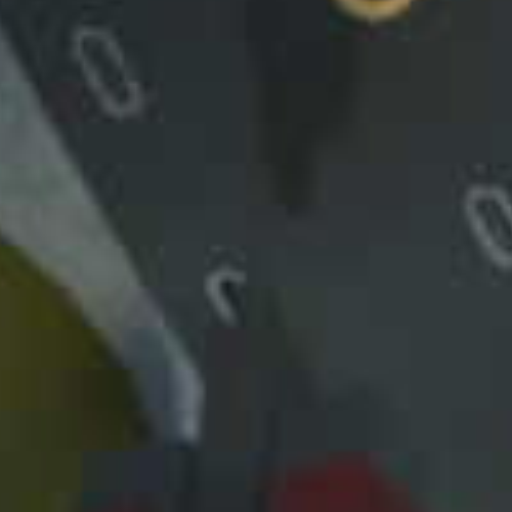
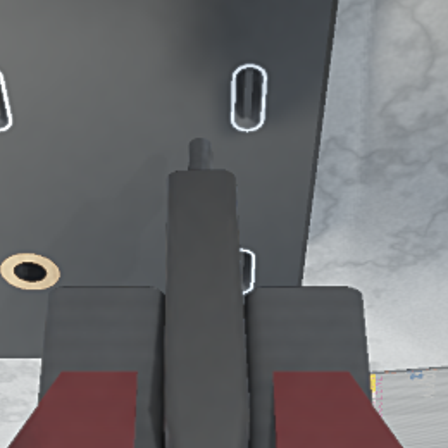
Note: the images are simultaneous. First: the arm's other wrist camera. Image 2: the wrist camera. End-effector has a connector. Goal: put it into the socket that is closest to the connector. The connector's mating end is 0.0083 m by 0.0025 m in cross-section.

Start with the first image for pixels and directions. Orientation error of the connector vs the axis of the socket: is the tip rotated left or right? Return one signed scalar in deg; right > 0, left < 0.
-4

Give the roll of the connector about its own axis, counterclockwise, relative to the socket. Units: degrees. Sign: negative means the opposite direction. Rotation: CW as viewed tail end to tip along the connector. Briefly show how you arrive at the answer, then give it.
Across its tip, its midline runs from [255, 307] to [279, 300]
Matched to the socket, that would run from [255, 307] to [279, 300]
So it's rolled about 0°
=> 0

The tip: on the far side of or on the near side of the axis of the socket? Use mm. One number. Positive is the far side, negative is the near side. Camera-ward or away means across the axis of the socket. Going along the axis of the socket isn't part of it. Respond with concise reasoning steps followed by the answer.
The first image: tip at [267, 304], socket at [241, 308]
The second image: tip at [200, 168], socket at [248, 98]
Let g be the gap along the axis, d the offset away from the first image's camera, and s the offset to the right in the first image
s ≈ 2.4 mm
In the first image it looks -0.9 mm out along the axis: 0.59 g + 0.81 d - 0.01 s = -0.9
In the second image it looks 6.9 mm out along the axis: 0.69 g - 0.59 d - 0.42 s = 6.9
Solving: g = 6.5 mm, d = -5.8 mm
=> -5.8

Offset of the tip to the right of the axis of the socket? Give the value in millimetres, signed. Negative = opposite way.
+2.4

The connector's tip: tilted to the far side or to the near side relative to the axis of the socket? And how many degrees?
near side, 8°

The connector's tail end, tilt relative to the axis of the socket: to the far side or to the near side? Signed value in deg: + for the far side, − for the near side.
+8
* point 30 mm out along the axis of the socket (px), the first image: [208, 497]
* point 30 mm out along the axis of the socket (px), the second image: [255, 332]
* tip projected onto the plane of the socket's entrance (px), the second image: [200, 123]
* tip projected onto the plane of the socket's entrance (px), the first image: [272, 267]

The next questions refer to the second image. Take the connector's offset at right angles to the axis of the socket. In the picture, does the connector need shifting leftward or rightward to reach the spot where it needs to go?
It needs shifting rightward.
